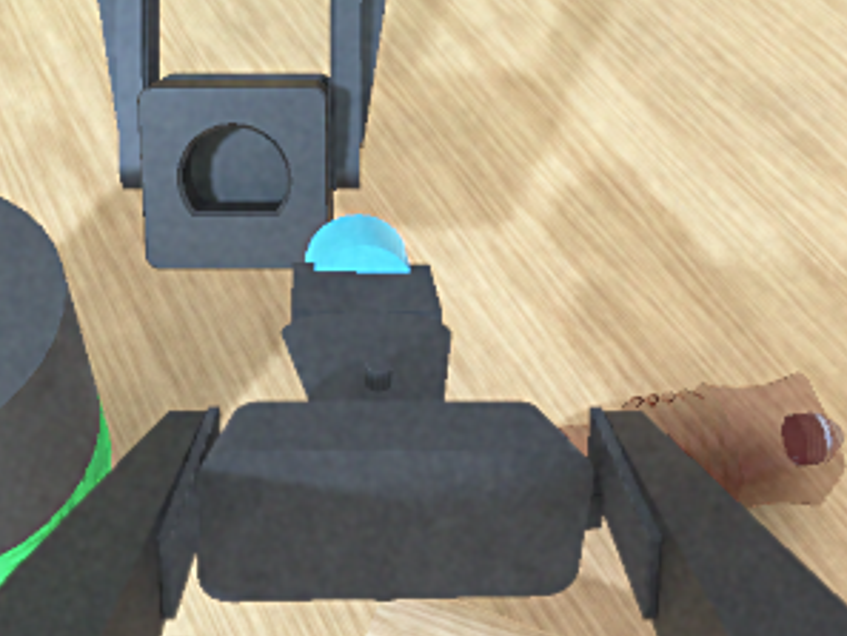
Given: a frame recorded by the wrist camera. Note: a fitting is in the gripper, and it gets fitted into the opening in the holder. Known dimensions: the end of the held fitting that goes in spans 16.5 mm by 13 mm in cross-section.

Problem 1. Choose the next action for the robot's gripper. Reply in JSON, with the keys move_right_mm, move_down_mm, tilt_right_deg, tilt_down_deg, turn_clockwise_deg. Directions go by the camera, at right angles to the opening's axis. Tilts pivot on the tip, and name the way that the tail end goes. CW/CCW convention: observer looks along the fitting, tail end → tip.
{"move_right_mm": -22.2, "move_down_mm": -9.4, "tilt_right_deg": -5, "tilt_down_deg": -11, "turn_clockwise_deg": -3}
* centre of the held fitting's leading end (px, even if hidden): (356, 258)
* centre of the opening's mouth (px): (234, 180)
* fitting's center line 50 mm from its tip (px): (382, 437)
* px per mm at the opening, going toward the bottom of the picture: 5.5
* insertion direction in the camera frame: [0.00, -0.22, 0.97]

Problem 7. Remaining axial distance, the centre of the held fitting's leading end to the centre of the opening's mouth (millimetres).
Unclear when looking along the axis: roughly 2 to 23 mm. A side view would settle it.
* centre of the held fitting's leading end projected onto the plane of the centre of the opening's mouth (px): (359, 231)
